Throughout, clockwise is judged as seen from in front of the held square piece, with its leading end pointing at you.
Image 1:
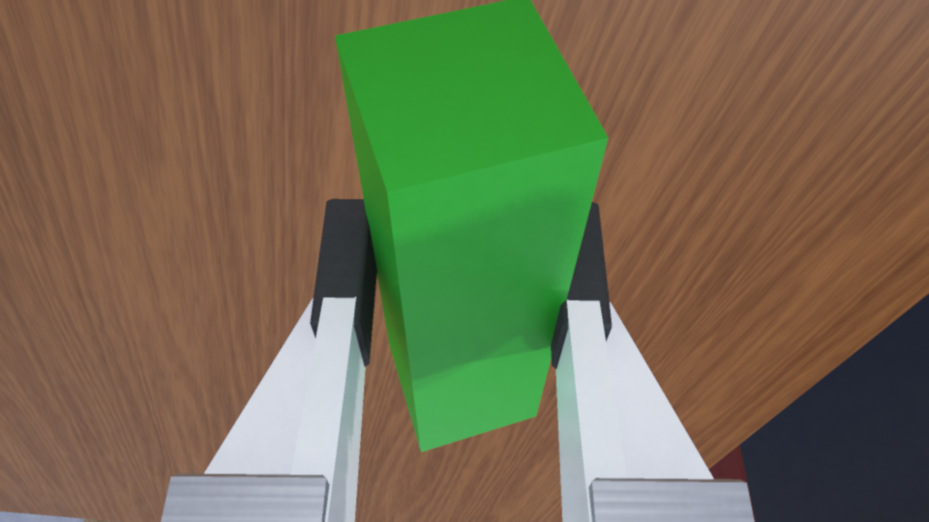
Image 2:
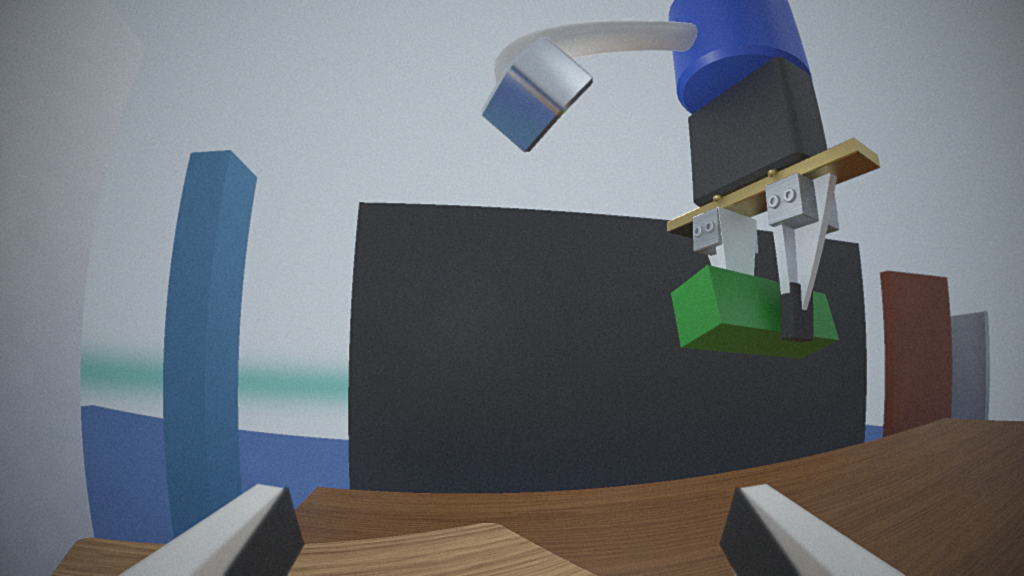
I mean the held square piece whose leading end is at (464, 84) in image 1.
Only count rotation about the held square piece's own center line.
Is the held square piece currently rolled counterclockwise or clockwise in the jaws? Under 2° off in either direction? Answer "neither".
counterclockwise
